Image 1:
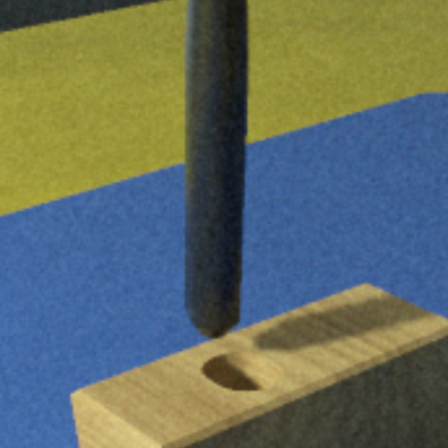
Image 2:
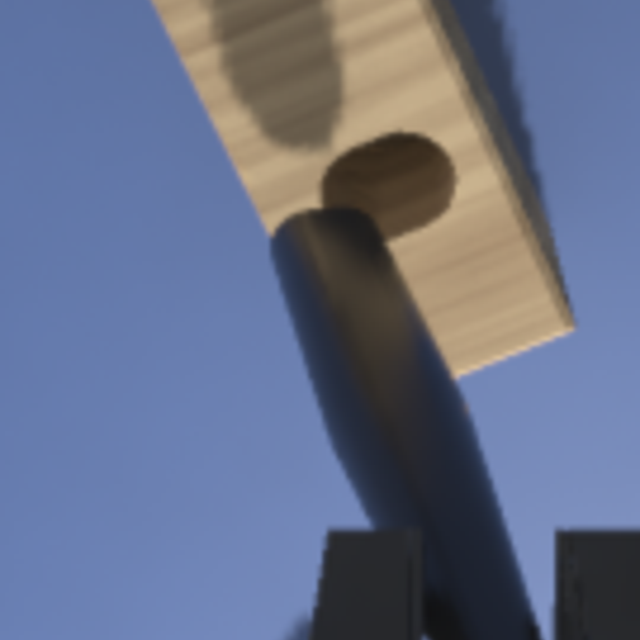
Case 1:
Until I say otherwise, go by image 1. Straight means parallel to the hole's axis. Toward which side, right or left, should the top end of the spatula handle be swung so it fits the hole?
left
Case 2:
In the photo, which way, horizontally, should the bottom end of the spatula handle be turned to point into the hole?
Right
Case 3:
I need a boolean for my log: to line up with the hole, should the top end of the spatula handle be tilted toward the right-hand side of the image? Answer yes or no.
no
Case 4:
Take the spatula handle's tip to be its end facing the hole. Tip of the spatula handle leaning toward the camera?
No
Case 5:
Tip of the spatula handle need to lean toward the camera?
Yes
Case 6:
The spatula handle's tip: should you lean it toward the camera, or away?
toward
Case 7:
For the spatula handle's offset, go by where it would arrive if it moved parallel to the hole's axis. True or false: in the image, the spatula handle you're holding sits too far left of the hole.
True
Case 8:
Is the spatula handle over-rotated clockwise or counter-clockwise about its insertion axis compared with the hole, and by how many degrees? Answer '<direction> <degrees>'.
clockwise 23.3
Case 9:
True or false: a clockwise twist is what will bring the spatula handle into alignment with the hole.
False
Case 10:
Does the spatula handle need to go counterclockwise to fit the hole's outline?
Yes
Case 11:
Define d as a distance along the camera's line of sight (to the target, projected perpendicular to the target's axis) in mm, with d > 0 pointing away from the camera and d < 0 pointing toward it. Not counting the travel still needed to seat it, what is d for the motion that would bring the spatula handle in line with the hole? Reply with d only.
-8
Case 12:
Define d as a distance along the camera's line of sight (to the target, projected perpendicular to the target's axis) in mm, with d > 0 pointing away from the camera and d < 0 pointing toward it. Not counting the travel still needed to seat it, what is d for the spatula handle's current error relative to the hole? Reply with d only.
8
